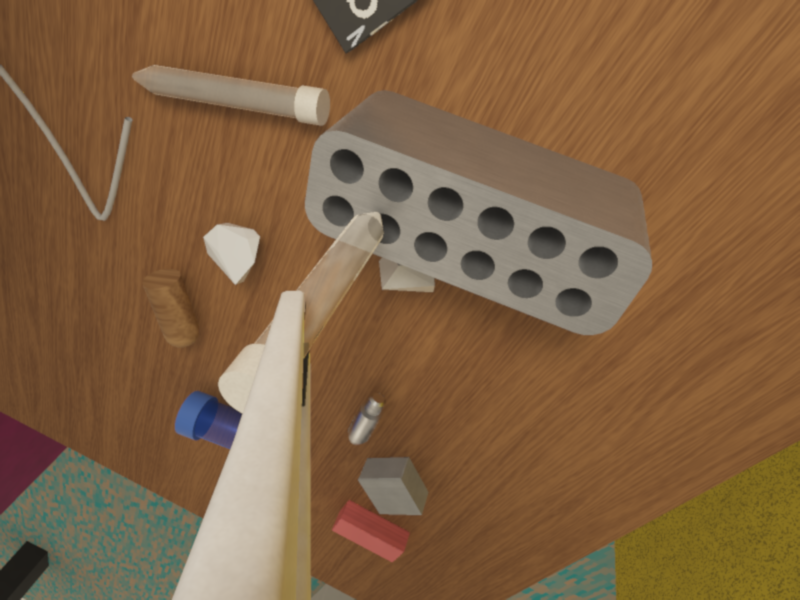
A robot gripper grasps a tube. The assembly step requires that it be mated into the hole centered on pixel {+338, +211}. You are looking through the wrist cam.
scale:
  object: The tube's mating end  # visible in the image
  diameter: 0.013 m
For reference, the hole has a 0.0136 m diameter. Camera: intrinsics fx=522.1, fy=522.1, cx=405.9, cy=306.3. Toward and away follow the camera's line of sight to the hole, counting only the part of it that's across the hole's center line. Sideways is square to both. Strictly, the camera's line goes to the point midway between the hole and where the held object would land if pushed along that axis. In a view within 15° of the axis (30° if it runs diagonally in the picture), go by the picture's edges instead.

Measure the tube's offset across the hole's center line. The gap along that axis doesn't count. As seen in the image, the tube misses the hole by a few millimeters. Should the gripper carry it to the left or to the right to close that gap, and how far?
To the left, 12.7 mm
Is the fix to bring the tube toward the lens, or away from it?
Away from the lens, 10.9 mm.
